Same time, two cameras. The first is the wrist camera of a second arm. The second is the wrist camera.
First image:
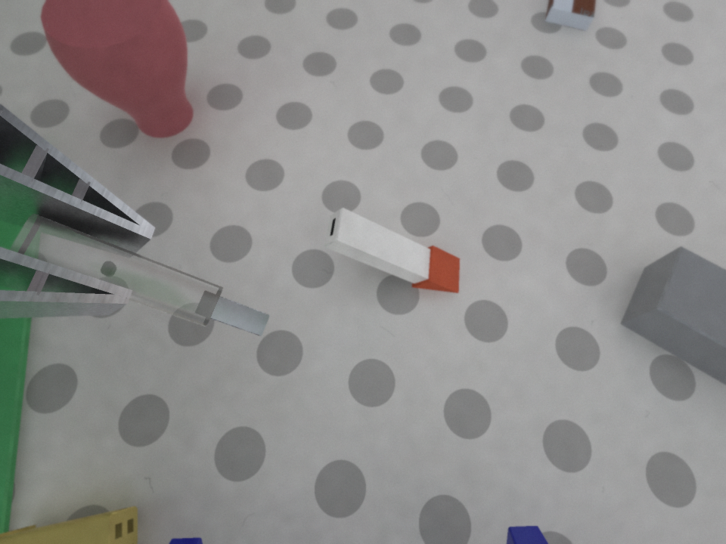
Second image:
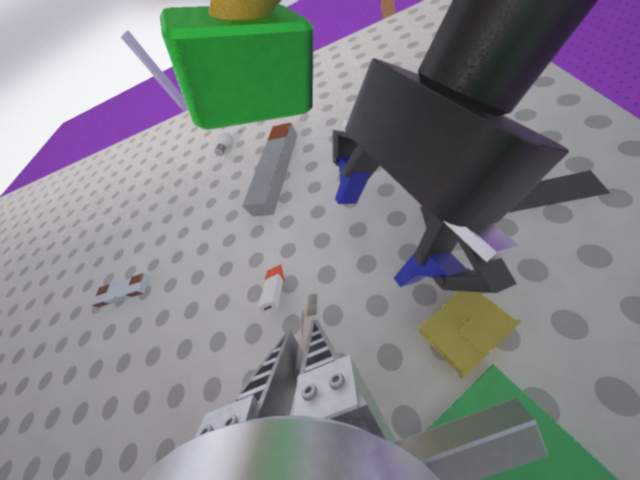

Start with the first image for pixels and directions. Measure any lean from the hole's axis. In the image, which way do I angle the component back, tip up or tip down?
Tip up
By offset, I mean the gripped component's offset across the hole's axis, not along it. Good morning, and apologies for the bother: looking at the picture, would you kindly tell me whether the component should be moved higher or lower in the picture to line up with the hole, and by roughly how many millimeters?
Higher, by 31.1 mm
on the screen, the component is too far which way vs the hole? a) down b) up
a
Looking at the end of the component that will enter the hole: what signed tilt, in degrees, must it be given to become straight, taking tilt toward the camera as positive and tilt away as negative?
-7°
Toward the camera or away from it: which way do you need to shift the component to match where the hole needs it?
Away
